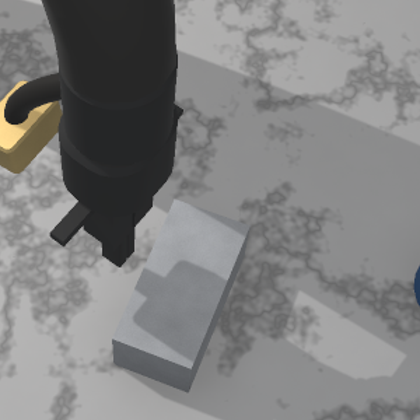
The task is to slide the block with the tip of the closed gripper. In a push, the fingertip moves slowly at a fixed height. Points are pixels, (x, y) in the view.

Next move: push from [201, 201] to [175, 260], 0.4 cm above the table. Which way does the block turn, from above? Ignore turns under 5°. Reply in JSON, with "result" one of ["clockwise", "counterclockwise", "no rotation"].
{"result": "counterclockwise"}

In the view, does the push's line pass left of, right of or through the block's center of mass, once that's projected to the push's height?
Left of it

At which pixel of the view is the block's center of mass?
[181, 295]
